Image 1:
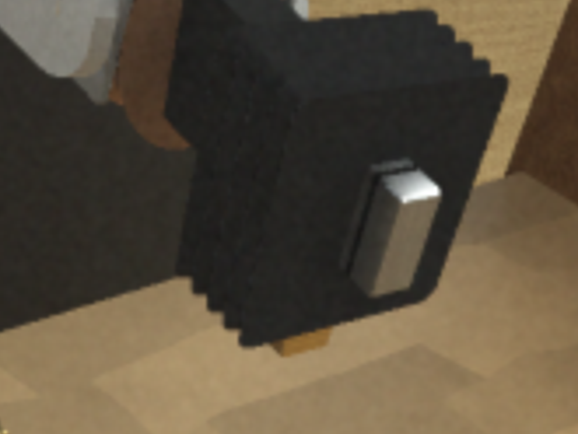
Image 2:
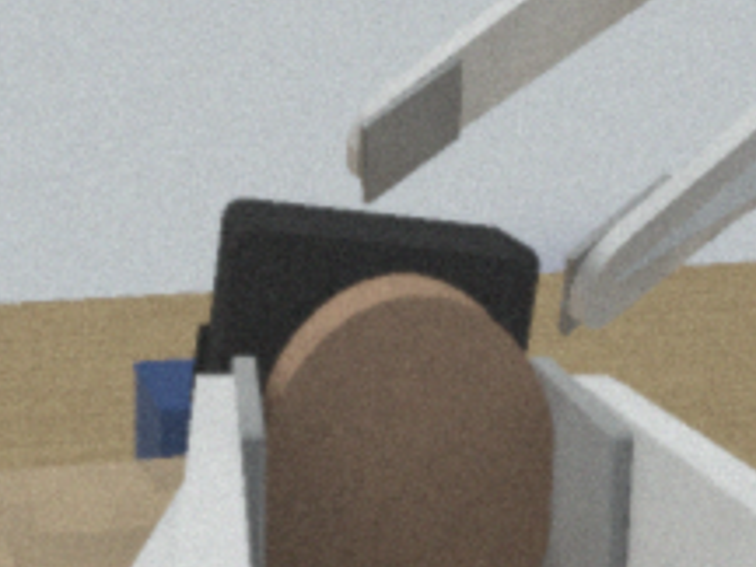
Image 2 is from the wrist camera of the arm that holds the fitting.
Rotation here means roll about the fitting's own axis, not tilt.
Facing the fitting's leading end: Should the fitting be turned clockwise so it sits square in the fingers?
yes

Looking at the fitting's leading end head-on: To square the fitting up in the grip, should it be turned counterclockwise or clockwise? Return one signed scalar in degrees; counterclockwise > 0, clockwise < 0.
-7

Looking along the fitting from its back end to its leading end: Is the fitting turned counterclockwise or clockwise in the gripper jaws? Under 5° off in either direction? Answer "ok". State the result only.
clockwise

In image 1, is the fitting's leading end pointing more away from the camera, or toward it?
toward
